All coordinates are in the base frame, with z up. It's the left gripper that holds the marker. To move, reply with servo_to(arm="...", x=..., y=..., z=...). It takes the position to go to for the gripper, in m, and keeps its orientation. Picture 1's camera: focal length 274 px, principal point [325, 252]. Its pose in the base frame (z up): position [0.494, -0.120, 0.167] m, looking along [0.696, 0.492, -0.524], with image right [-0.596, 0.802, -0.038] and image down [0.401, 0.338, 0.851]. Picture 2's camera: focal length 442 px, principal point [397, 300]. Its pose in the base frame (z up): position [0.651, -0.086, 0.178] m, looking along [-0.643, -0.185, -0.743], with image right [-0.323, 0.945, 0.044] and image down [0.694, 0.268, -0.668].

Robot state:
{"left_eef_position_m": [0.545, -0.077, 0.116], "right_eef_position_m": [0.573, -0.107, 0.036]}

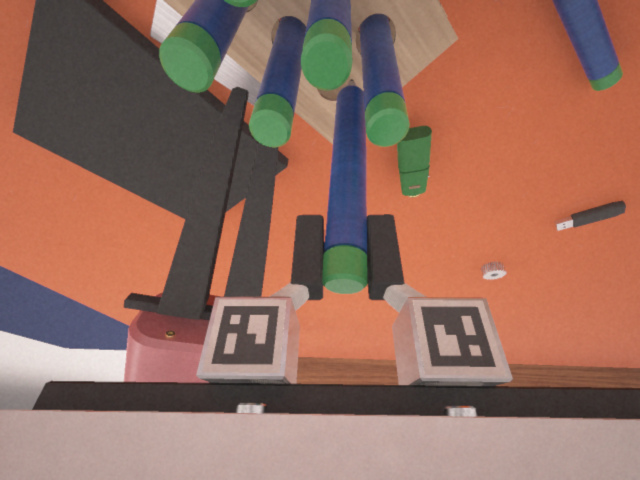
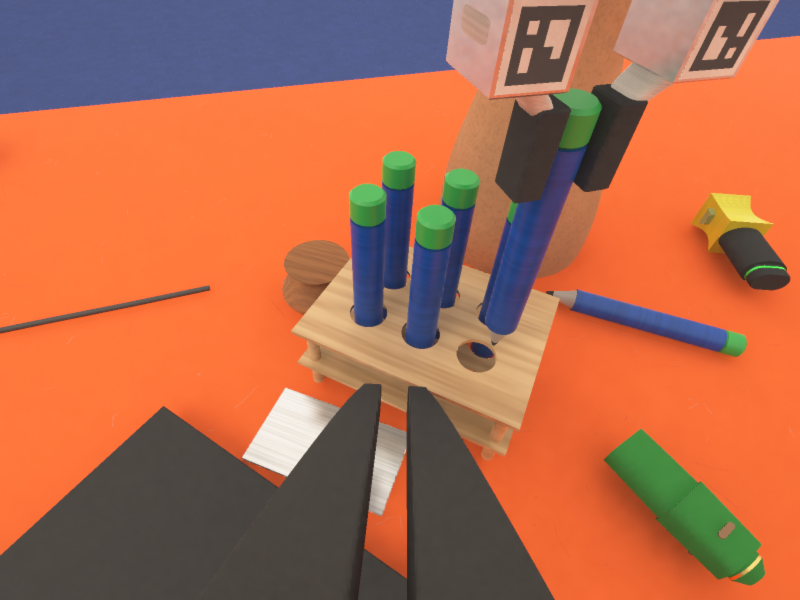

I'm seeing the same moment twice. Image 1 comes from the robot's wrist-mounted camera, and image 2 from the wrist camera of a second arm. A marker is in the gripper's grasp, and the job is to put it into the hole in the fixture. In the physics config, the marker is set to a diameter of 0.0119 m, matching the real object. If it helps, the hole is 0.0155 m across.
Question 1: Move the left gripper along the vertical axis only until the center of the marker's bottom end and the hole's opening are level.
servo_to(arm="left", x=0.545, y=-0.077, z=0.115)
